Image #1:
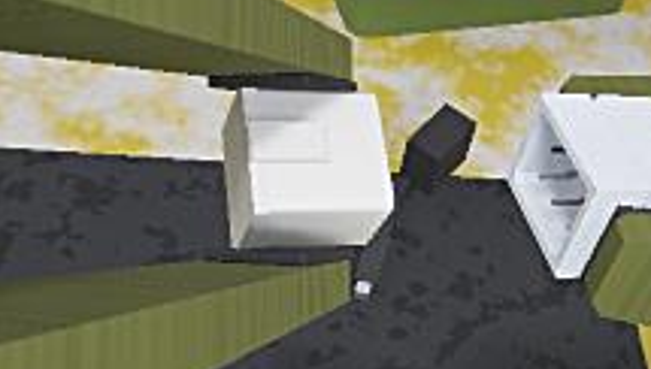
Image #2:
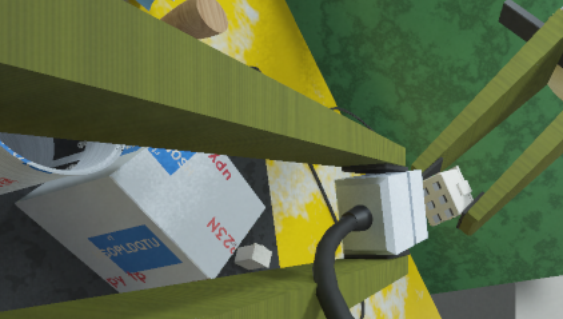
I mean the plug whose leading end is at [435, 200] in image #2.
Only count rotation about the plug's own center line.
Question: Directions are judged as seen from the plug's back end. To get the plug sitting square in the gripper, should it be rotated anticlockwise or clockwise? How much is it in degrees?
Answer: clockwise, 27 degrees

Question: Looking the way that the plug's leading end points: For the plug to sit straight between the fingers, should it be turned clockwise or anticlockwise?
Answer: clockwise

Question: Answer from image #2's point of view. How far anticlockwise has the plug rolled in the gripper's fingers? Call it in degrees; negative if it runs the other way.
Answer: -27
